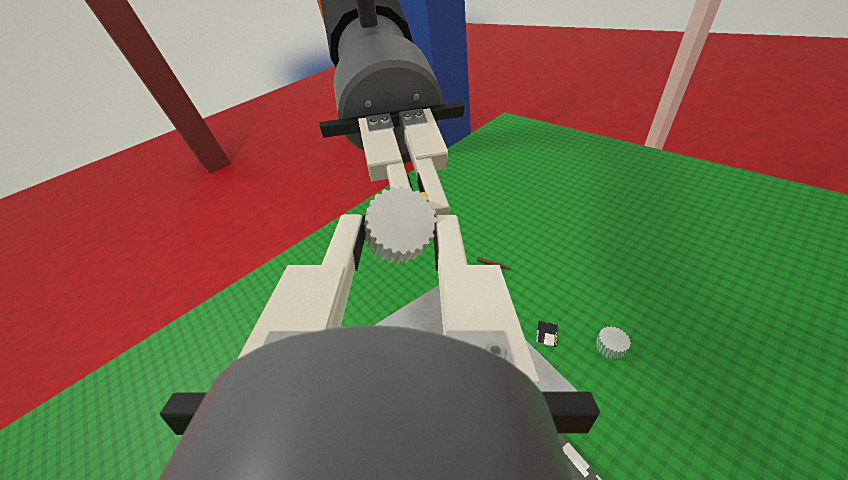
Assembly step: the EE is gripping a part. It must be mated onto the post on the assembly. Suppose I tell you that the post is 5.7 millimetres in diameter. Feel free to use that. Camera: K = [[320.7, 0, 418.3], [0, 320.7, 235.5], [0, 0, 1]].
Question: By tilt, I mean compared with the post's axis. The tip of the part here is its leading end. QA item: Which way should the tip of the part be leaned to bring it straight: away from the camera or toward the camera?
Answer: The tip should be leaned 3° toward the camera.
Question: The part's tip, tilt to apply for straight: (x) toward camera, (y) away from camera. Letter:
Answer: x
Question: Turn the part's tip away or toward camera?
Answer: toward
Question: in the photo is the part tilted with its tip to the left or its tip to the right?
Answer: left
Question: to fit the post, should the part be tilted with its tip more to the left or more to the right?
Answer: right
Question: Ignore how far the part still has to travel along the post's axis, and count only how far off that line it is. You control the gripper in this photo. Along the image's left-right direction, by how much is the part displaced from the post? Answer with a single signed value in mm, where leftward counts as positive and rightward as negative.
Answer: +12.1 mm
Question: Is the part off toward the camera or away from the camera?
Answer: toward the camera
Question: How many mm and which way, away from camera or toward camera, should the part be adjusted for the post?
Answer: 24.4 mm away from the camera.
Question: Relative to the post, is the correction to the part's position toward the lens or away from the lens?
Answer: Away from the lens
